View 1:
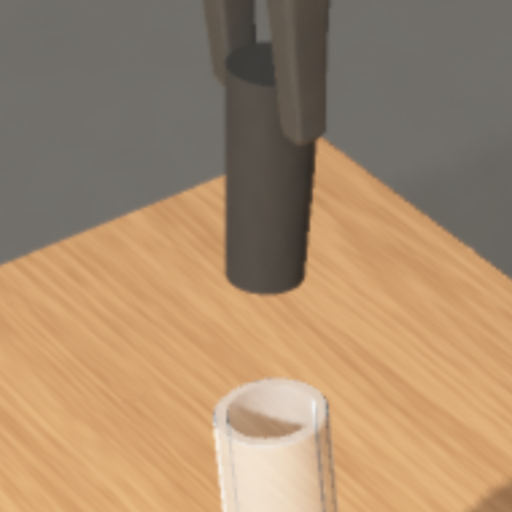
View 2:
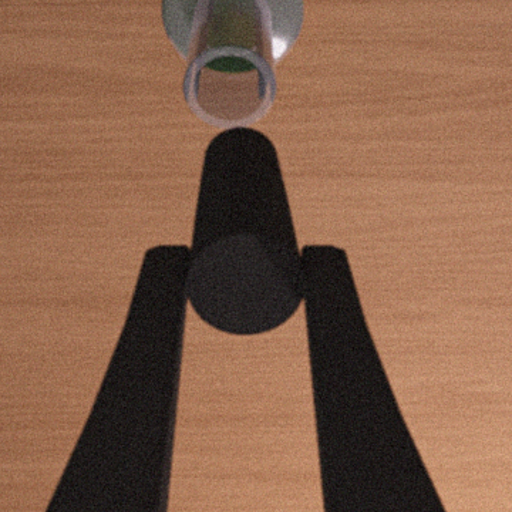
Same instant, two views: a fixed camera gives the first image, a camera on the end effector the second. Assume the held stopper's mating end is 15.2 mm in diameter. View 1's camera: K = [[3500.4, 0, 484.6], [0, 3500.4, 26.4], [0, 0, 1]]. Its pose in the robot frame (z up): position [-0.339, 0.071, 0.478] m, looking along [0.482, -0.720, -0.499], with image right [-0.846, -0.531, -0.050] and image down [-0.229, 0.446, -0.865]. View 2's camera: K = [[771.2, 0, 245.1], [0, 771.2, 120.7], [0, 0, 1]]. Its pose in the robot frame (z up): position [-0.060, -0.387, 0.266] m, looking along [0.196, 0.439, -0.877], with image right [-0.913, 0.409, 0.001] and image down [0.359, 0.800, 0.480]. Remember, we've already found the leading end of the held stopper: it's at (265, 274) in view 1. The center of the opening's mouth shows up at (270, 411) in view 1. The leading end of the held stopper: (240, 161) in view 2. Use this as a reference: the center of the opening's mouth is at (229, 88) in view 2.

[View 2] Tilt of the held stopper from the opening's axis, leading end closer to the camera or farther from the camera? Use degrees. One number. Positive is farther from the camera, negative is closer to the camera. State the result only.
7
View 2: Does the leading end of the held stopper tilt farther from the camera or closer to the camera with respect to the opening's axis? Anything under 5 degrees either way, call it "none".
Farther
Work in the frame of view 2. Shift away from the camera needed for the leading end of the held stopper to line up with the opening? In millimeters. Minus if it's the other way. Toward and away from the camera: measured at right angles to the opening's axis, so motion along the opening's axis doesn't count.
0
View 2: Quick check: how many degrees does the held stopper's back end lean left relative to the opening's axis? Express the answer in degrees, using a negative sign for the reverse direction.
-1
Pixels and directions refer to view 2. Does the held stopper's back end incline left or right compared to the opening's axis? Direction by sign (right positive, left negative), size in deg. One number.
1
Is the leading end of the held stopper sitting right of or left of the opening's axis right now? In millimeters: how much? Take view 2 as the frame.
3 mm right
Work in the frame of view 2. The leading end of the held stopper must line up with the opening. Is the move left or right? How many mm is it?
3 mm left
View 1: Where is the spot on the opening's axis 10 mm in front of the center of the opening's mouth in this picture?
(266, 364)
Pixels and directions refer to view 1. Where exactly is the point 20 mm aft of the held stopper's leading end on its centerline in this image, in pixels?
(269, 171)
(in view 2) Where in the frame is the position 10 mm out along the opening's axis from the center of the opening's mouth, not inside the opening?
(228, 110)
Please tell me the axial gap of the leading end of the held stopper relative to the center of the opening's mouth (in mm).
30
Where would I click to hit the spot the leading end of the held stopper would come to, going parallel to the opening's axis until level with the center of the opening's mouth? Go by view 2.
(241, 87)
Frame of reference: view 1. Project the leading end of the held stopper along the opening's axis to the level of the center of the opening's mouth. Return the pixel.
(279, 417)
